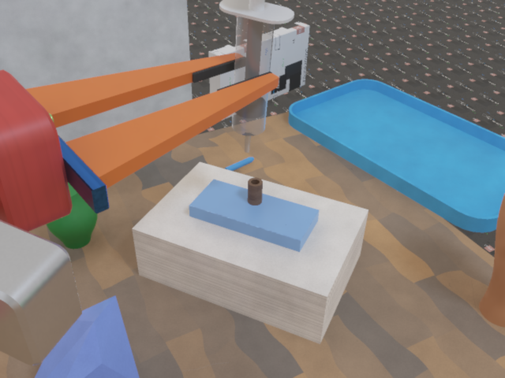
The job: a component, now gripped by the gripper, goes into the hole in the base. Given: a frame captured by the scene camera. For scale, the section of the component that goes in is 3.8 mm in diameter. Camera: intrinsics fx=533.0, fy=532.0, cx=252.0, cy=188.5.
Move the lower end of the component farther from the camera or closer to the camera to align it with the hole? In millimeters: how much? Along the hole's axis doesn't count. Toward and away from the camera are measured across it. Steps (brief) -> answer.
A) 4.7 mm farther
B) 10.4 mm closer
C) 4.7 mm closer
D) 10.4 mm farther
Lower end at (246, 151), hole at (255, 181)
Gap along the axis ≈ 26.1 mm
Pushed straight in, it lands at (246, 186)
Its miss has a component of 4.3 px closer to the camera
Scale that way ≈ 0.91 px/mm
Offset = 4.3 / 0.91 = 4.7 mm
Answer: A

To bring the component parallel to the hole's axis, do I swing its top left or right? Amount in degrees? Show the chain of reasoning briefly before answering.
Lower end at (246, 151)
50 mm back along its center line: (251, 77)
If it were straight, that would be at (247, 74)
The difference has a component of 4.1 px right
At about 1.82 px/mm, that's 4.1 / 1.82 = 2.3 mm
Its top leans asin(2.3 / 50) = 3° that way, so its lower end points left
Answer: left, 3°

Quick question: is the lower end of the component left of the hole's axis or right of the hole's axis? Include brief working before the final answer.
Lower end at (246, 151), hole at (255, 181)
Gap along the axis ≈ 26.1 mm
Pushed straight in, it lands at (246, 186)
Its miss has a component of 8.8 px left
Scale that way ≈ 1.56 px/mm
Offset = 8.8 / 1.56 = 5.6 mm
Answer: left

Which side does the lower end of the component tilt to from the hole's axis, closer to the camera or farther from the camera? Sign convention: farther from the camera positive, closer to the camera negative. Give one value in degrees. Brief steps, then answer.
Lower end at (246, 151)
50 mm back along its center line: (251, 77)
If it were straight, that would be at (247, 74)
The difference has a component of 2.0 px closer to the camera
At about 0.76 px/mm, that's 2.0 / 0.76 = 2.6 mm
Its top leans asin(2.6 / 50) = 3° that way, so its lower end points farther from the camera
Answer: 3

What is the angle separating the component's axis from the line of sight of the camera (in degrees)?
55°

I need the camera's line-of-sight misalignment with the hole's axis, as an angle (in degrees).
54°

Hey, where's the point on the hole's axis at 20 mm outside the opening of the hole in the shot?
(255, 155)

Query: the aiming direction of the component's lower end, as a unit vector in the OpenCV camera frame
[-0.06, 0.77, 0.63]

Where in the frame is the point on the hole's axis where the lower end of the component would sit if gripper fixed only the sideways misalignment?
(256, 147)

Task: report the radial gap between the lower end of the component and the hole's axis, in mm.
7.3 mm
